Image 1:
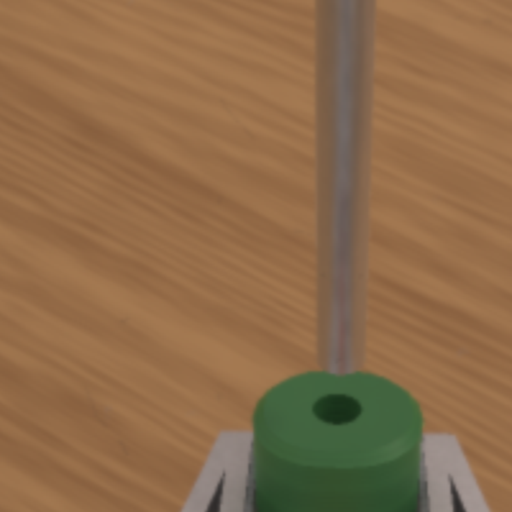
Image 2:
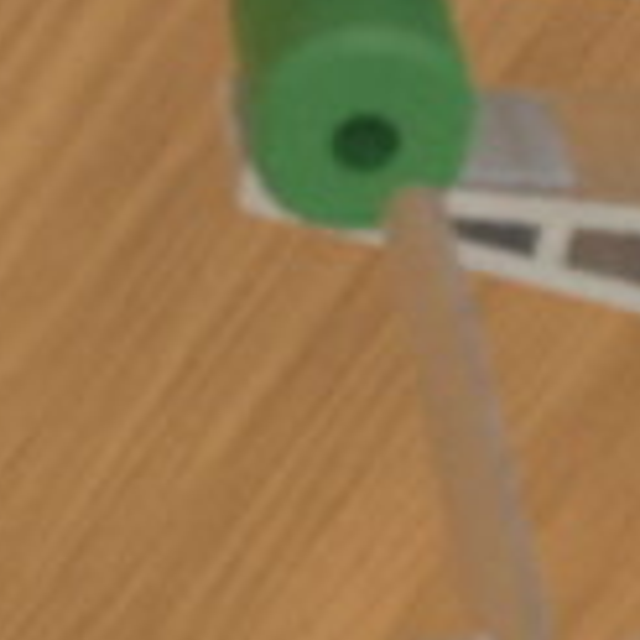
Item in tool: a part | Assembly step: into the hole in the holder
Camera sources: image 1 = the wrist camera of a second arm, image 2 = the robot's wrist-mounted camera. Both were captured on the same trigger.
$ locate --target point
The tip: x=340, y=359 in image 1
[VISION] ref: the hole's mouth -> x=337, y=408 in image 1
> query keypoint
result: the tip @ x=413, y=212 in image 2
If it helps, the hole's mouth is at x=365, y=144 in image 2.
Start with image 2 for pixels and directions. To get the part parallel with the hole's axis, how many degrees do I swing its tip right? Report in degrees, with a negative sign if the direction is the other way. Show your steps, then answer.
Tip at x=413, y=212
30 mm back along its center line: x=484, y=524
If it were straight, that would be at x=484, y=524
The difference has a component of 0.0 px left
At about 16.76 px/mm, that's 0.0 / 16.76 = 0.0 mm
Its tail end leans asin(0.0 / 30) = 0° that way
Final answer: 0
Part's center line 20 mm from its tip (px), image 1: x=343, y=169
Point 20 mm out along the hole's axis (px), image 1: x=339, y=236
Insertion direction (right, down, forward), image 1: [-0.02, 0.78, 0.62]
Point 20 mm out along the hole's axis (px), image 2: x=404, y=330
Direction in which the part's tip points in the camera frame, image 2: [-0.20, -0.73, 0.65]
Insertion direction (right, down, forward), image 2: [-0.20, -0.73, 0.65]
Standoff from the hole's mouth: 7.8 mm
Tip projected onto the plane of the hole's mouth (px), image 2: x=397, y=143
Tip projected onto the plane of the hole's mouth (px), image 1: x=339, y=423
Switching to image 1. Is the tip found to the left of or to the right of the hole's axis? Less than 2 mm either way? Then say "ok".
ok
